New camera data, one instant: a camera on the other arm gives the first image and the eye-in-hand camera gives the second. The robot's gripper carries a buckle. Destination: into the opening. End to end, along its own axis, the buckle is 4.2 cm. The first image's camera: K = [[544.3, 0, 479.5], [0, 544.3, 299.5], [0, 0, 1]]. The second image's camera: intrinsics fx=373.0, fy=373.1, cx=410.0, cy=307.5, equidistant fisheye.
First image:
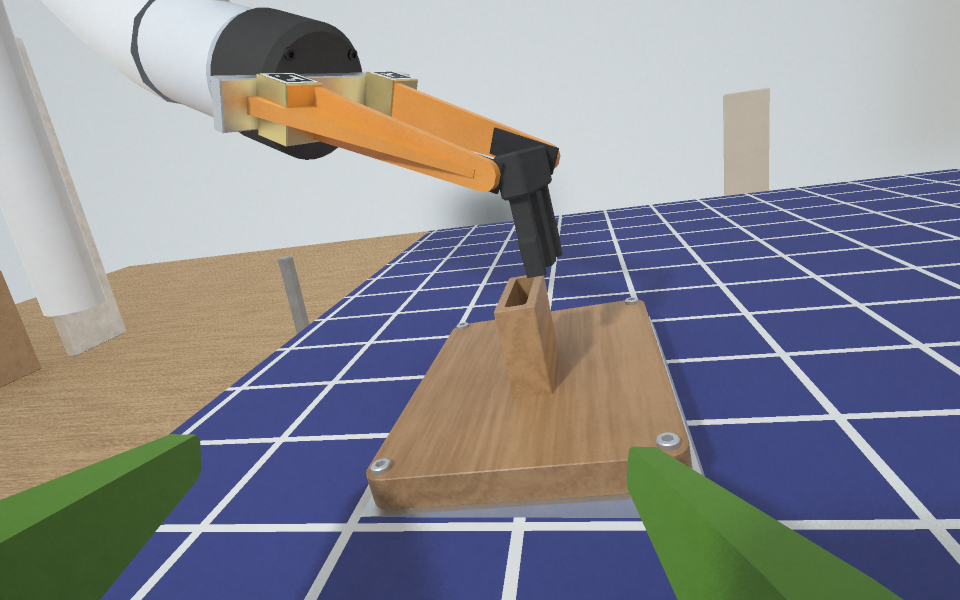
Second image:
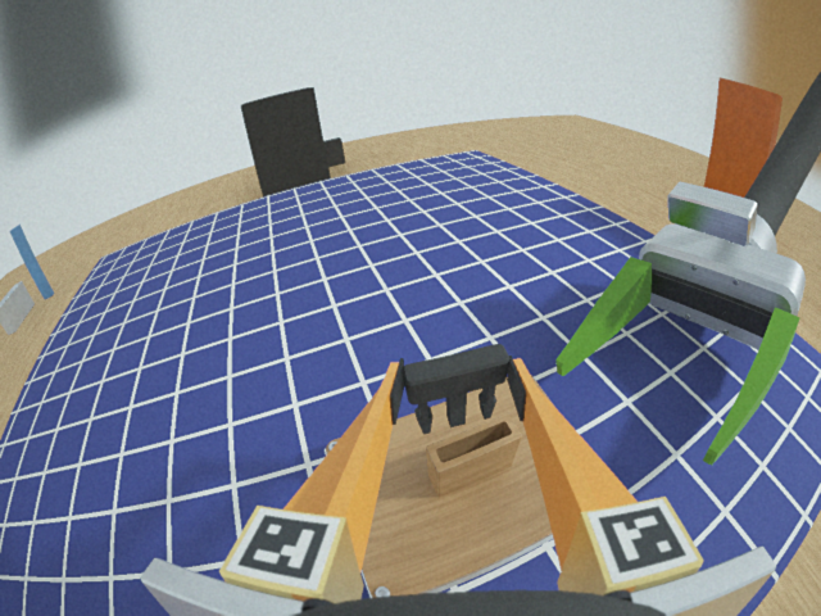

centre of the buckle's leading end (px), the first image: (546, 265)
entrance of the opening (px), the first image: (520, 290)
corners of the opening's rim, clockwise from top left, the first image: (516, 278), (534, 275), (526, 304), (503, 307)
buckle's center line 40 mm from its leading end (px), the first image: (521, 157)
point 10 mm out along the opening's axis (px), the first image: (515, 264)
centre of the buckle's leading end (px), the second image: (455, 420)
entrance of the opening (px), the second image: (474, 441)
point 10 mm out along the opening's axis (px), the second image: (476, 430)
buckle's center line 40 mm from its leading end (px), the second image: (456, 366)
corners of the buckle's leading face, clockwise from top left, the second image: (420, 421), (486, 405), (491, 417), (423, 434)
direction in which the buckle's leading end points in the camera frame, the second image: [0.09, 0.72, 0.69]
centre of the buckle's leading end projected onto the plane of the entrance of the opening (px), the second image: (455, 427)
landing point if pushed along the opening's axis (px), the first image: (549, 282)
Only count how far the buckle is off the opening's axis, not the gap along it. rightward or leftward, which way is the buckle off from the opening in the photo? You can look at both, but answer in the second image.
leftward
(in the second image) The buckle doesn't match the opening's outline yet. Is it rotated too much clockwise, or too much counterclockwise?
It's rotated too much clockwise.
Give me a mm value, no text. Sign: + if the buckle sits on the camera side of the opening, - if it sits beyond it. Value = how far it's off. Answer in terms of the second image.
-6.7
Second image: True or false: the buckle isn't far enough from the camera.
False
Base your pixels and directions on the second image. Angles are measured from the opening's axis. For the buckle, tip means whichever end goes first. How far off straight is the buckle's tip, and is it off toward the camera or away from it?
3°, away from the camera
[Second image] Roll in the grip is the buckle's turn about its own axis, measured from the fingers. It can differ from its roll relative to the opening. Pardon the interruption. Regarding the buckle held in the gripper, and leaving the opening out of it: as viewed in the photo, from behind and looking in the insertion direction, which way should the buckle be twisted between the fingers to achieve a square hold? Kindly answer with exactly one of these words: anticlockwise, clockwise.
clockwise
